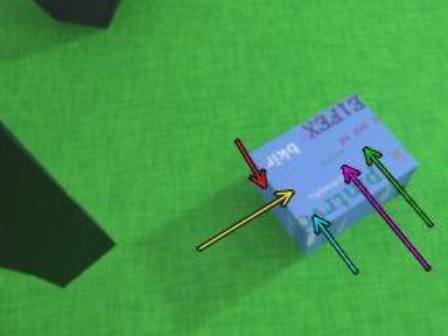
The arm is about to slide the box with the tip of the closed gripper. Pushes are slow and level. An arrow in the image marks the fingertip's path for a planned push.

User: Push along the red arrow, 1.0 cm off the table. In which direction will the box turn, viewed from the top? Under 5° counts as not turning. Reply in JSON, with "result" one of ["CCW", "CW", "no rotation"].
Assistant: {"result": "CCW"}
